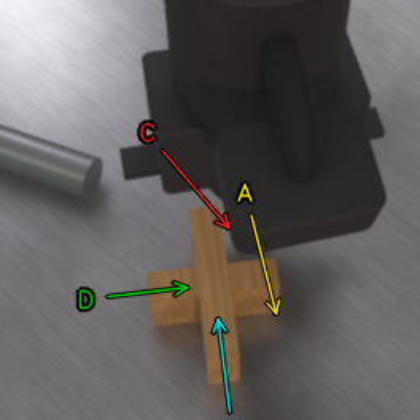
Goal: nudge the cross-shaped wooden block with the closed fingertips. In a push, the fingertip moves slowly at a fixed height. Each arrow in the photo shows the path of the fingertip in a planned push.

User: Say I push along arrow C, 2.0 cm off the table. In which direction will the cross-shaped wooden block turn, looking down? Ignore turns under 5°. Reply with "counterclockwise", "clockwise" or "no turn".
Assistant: clockwise
